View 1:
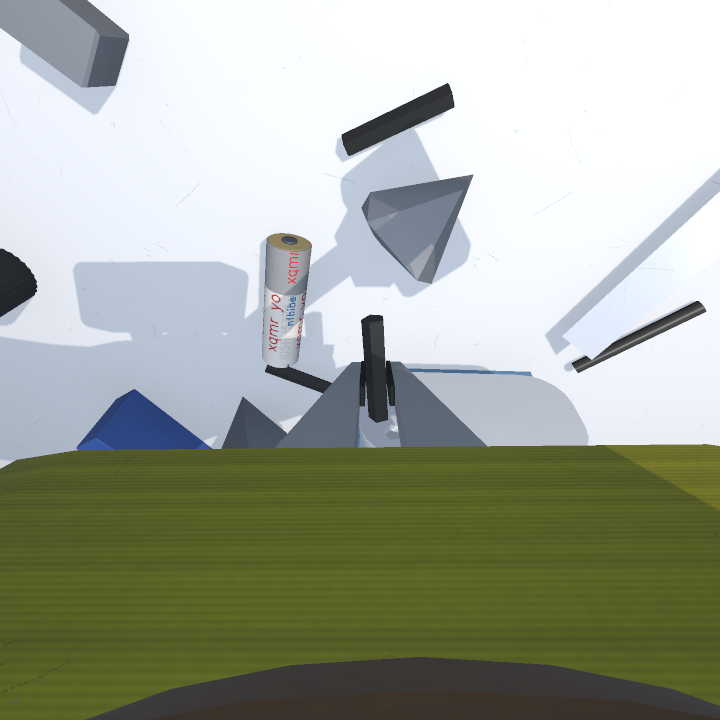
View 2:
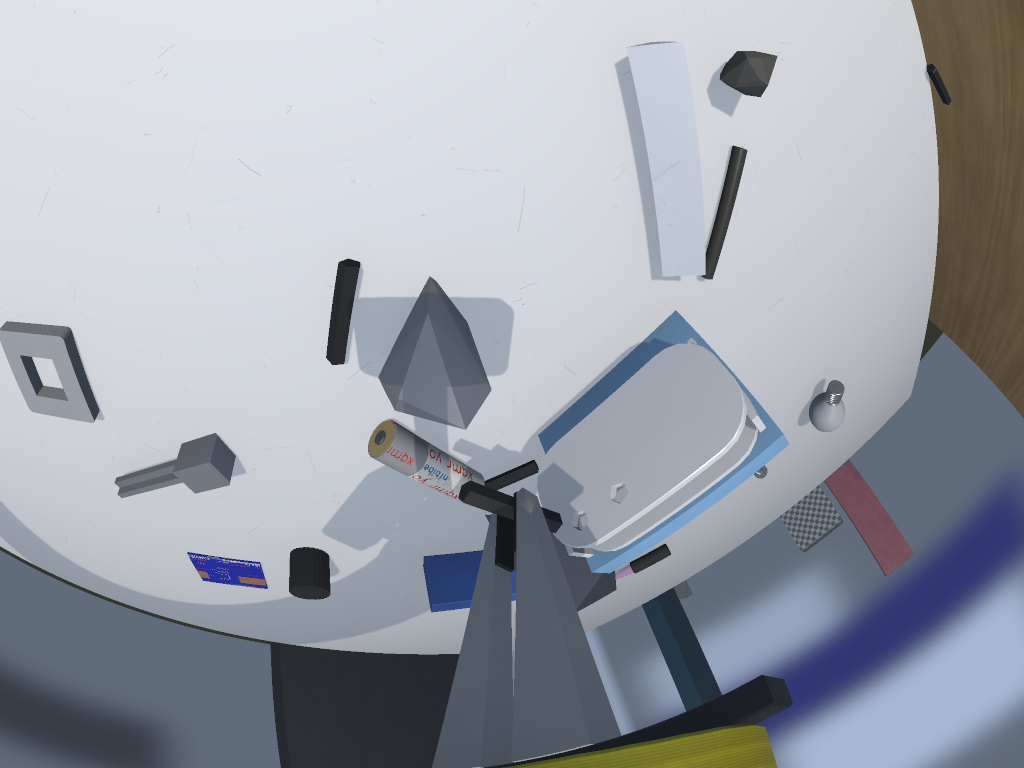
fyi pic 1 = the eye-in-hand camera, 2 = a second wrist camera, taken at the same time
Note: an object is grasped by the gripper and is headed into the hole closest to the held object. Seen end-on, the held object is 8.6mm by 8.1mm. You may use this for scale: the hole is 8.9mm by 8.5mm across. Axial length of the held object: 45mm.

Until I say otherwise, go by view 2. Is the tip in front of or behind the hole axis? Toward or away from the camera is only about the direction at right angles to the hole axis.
Behind
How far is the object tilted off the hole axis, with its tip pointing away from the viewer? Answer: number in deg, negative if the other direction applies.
-9
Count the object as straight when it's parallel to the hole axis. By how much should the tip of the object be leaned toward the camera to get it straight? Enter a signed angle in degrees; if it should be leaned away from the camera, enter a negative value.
-9°
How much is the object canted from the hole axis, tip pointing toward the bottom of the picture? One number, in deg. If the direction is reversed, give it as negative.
4
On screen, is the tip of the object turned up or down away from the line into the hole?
down
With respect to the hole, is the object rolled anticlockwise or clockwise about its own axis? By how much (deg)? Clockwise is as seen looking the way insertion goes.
Anticlockwise, 2°
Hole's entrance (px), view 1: [393, 432]
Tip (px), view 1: [379, 417]
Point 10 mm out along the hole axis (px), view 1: [394, 416]
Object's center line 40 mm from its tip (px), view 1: [373, 330]
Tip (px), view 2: [556, 523]
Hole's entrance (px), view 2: [579, 520]
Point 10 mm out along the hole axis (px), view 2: [565, 517]
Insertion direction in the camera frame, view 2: [0.70, 0.39, 0.60]
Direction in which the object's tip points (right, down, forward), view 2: [0.78, 0.44, 0.45]
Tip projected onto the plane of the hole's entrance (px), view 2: [567, 526]
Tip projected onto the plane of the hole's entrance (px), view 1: [379, 429]
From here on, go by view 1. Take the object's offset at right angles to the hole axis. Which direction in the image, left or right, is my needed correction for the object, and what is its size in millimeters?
Right, 6.4 mm
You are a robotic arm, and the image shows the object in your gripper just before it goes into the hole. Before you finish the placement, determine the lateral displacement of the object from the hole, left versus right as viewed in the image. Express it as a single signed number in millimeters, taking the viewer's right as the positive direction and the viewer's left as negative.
-6.4 mm
